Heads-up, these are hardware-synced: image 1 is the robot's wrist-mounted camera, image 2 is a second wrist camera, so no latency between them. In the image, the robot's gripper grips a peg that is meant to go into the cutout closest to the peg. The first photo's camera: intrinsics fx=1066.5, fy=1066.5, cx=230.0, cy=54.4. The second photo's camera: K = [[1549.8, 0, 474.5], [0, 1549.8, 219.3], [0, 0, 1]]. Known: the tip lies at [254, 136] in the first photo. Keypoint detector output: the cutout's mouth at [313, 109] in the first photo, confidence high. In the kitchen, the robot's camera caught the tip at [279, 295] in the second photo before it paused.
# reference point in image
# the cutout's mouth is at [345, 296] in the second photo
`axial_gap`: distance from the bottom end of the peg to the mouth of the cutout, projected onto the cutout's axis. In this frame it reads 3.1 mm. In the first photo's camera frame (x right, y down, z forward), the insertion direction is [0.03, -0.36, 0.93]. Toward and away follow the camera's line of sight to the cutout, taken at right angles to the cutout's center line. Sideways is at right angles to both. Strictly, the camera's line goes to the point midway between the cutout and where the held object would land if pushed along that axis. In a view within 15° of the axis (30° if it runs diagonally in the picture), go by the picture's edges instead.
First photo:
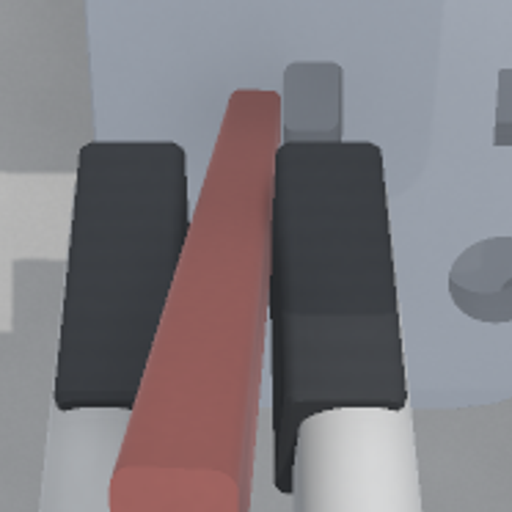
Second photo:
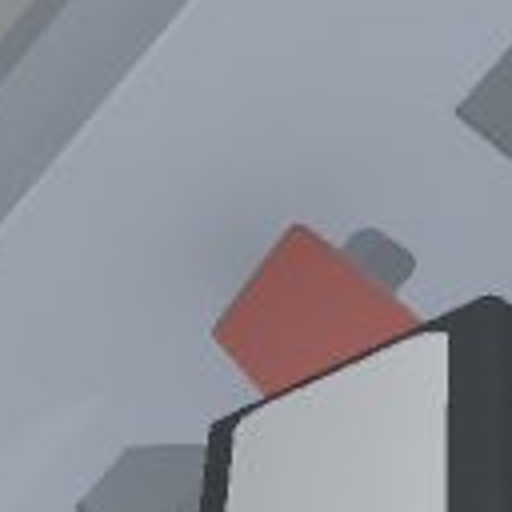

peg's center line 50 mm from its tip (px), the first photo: [215, 346]
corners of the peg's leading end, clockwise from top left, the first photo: [229, 89], [281, 90], [279, 183], [228, 181]
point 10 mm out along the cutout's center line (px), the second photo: [388, 366]
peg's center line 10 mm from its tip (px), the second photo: [331, 347]
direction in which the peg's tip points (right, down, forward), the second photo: [-0.46, -0.31, 0.83]
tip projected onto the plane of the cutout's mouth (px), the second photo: [268, 274]
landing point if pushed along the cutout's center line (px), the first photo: [255, 124]
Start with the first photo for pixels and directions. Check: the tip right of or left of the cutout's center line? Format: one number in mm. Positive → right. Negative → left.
-7
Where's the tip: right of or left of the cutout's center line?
left
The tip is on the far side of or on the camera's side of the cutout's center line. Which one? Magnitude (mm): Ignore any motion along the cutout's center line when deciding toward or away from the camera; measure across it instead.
far side, 2 mm
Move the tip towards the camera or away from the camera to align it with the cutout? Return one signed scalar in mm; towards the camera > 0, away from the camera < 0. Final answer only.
2
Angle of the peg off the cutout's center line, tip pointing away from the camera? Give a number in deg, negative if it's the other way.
10.3
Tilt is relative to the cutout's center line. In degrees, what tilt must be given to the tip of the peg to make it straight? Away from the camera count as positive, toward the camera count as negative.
-10.3°
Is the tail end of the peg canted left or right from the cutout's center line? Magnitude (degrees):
left, 1.8°
